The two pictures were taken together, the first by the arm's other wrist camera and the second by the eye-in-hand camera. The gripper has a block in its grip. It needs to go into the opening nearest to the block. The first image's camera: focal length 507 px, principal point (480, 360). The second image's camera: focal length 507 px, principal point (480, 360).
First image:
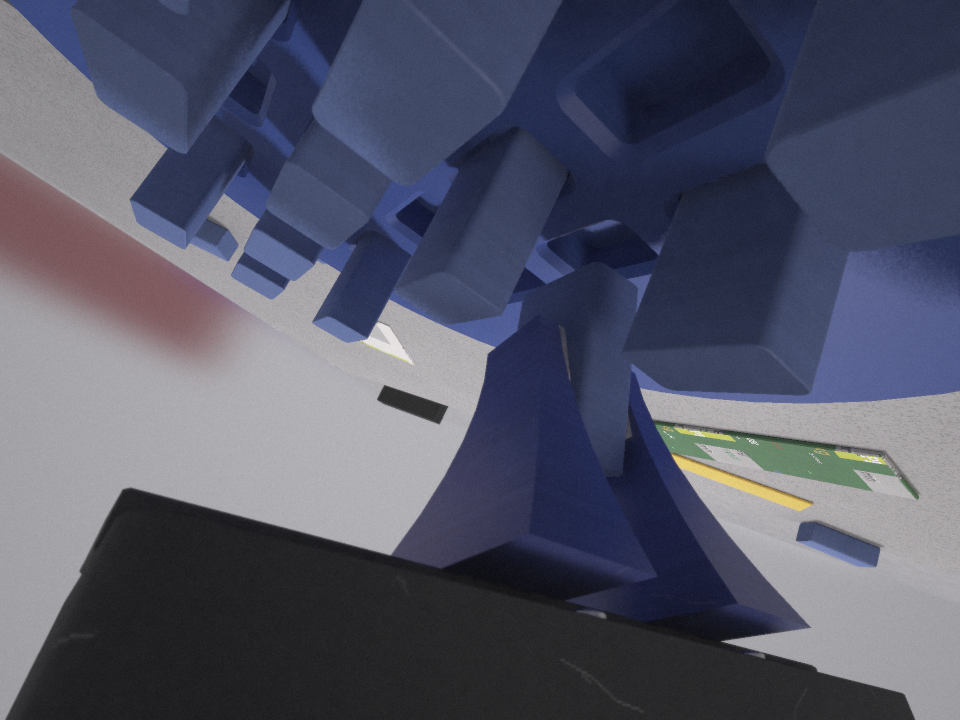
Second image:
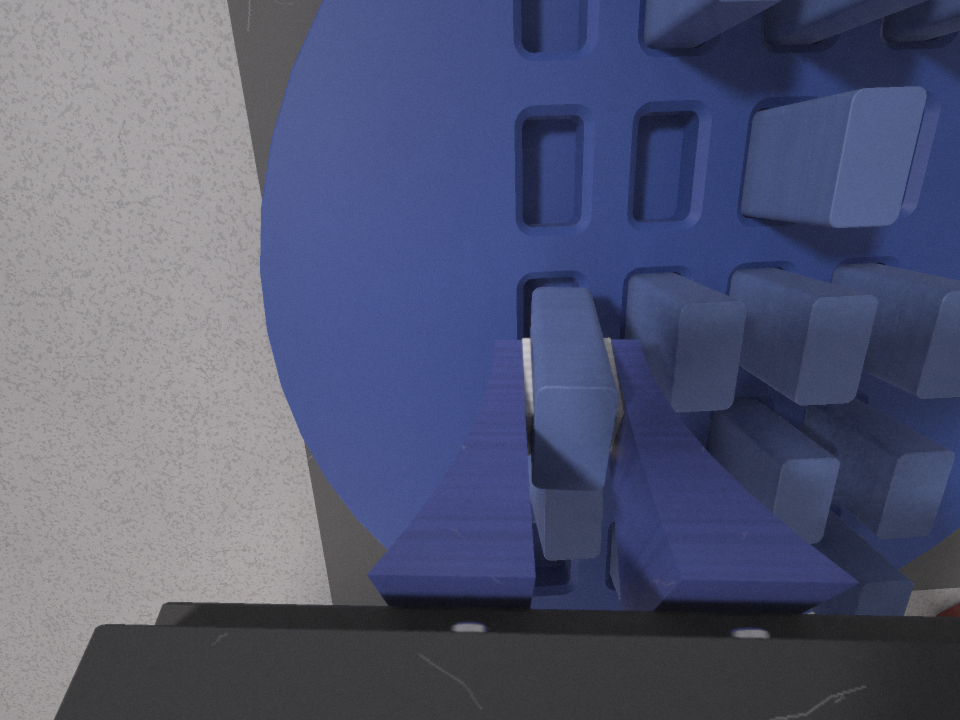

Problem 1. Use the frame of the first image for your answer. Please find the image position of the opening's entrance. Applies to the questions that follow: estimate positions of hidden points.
(595, 257)
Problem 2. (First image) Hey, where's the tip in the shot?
(577, 292)
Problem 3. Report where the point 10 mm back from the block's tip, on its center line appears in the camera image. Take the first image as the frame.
(572, 332)
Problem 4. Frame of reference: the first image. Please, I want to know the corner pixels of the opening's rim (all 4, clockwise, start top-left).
(539, 250), (615, 224), (660, 265), (580, 283)
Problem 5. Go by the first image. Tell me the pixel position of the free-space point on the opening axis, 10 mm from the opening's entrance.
(579, 294)
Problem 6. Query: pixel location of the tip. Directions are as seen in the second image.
(558, 332)
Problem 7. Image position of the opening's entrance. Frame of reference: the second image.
(552, 326)
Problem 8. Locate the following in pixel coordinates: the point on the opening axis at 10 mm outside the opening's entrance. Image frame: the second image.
(559, 338)
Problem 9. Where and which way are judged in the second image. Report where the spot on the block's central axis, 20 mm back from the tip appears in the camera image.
(564, 379)
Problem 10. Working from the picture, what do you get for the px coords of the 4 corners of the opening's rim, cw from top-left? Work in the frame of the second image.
(524, 280), (581, 277), (578, 369), (524, 372)
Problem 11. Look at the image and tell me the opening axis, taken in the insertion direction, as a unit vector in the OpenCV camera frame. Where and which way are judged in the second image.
[-0.05, -0.34, 0.94]
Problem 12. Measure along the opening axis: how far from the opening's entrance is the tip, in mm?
9 mm
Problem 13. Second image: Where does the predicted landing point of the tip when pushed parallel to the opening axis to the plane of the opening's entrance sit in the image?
(551, 322)
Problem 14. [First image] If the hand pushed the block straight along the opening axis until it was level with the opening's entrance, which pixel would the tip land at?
(592, 258)
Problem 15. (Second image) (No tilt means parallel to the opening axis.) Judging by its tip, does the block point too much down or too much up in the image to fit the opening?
up
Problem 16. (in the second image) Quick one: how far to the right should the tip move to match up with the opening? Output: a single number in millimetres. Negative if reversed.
0
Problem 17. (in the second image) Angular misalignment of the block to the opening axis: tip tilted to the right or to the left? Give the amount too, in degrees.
7 degrees right
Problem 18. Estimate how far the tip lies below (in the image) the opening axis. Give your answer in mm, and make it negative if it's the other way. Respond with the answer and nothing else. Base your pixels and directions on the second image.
-1
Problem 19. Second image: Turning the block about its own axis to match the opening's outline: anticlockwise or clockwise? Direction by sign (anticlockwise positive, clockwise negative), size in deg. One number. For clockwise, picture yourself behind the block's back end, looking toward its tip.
1
